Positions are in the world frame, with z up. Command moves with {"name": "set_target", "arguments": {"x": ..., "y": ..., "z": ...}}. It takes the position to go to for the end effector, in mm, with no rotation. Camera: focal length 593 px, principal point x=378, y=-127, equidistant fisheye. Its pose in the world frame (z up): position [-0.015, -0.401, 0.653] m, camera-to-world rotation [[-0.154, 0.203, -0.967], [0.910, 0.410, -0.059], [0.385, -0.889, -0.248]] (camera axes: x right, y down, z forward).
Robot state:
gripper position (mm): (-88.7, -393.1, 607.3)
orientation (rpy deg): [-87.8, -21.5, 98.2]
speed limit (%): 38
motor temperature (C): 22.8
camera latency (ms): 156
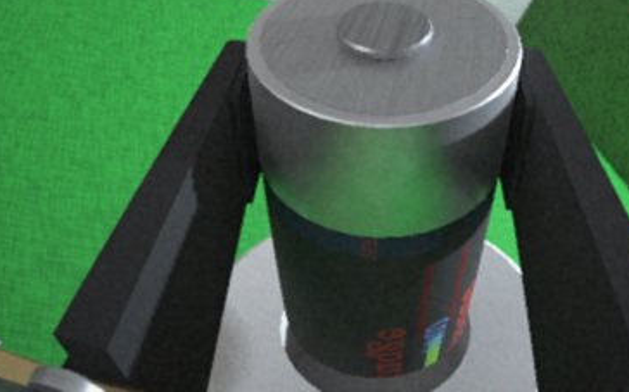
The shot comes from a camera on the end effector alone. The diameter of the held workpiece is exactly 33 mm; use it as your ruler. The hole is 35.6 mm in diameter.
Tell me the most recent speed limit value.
38%

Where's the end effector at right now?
(-88.7, -393.1, 607.3)

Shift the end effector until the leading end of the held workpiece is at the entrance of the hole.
{"name": "set_target", "arguments": {"x": -88.3, "y": -390.2, "z": 600.5}}
